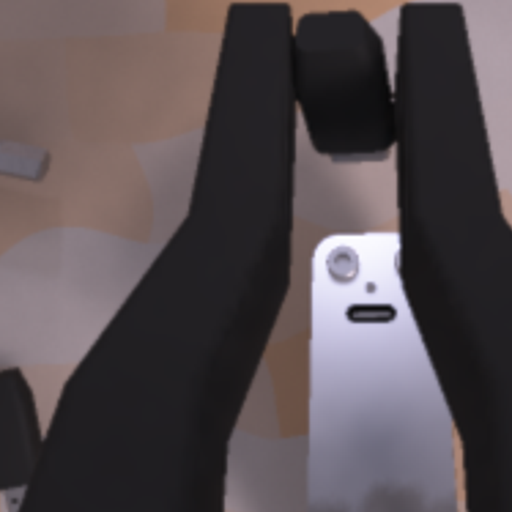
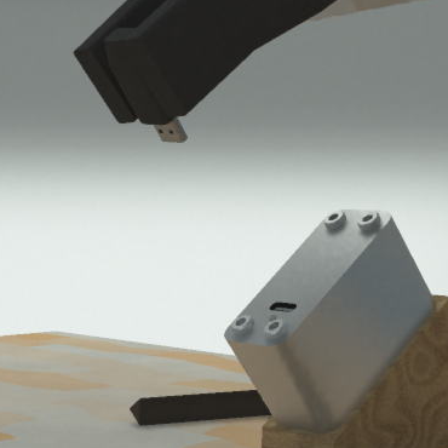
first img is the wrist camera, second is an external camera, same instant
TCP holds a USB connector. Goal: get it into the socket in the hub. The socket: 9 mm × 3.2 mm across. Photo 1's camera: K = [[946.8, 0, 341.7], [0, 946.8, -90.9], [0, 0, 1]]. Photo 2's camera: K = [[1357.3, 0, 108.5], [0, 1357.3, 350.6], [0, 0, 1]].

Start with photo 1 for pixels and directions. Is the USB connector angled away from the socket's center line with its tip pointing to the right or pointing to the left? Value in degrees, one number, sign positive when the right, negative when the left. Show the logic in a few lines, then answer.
Tip at [360, 154]
20 mm back along its center line: [341, 76]
If it were straight, that would be at [353, 75]
The difference has a component of 12.2 px to the left
At about 8.44 px/mm, that's 12.2 / 8.44 = 1.4 mm
Its back end leans asin(1.4 / 20) = 4° that way, so its tip points to the right
Final answer: +4
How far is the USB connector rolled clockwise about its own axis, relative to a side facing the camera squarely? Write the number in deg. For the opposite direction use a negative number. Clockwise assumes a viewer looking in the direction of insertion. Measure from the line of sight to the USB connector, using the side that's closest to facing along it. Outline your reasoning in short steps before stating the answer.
Across its tip, its midline runs from [330, 156] to [390, 152]
Square to the camera, that would run from [330, 162] to [389, 146]
So it's rolled about 12° clockwise
Final answer: +12
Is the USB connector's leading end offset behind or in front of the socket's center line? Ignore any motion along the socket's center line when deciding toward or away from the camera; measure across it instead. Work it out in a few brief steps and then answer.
Photo 1: tip at [360, 154], socket at [371, 313]
Photo 2: tip at [175, 139], socket at [283, 307]
Let g be the gap along the axis, d the offset away from photo 1's camera, and s the offset to the right in photo 1
s ≈ 0.5 mm
In photo 1 it looks 19.6 mm out along the axis: 0.31 g + 0.95 d = 19.6
In photo 2 it looks 47.4 mm out along the axis: 0.86 g - 0.31 d + 0.4 s = 47.4
Solving: g = 55.8 mm, d = 2.4 mm
Final answer: Behind
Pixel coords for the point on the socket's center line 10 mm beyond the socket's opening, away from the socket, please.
[369, 293]
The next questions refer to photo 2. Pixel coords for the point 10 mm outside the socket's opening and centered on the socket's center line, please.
[266, 277]
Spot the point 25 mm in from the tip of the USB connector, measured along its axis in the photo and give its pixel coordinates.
[128, 51]
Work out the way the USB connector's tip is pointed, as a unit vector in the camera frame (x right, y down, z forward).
[0.45, 0.72, 0.53]
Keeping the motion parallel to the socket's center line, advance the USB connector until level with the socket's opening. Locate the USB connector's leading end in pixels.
[276, 312]
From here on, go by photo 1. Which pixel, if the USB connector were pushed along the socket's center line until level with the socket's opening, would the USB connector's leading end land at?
[372, 299]
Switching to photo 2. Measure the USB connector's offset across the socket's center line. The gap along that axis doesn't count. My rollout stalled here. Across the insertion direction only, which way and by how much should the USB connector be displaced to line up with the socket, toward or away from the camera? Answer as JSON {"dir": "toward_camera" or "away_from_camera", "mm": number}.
{"dir": "away_from_camera", "mm": 1.0}
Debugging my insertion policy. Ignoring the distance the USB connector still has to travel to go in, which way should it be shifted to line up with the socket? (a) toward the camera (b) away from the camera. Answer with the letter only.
b
